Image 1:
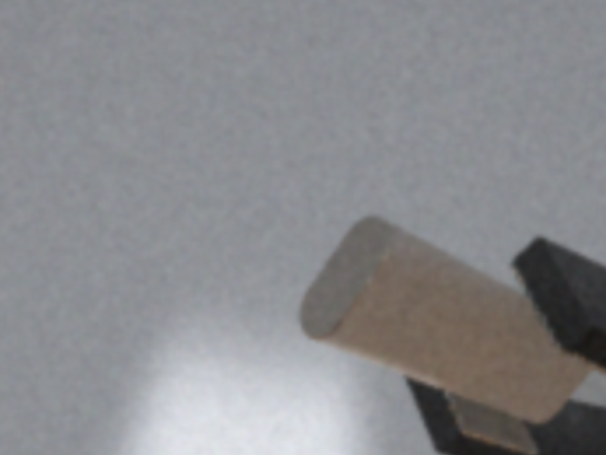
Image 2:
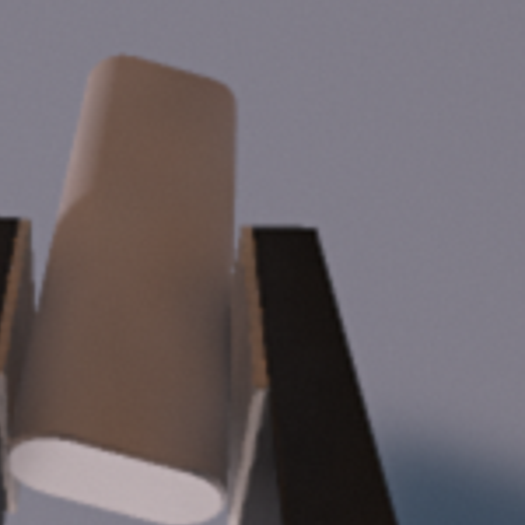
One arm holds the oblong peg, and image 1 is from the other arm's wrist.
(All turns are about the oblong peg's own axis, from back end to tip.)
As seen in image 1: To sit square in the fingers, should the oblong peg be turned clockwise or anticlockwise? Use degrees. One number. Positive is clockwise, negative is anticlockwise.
+15
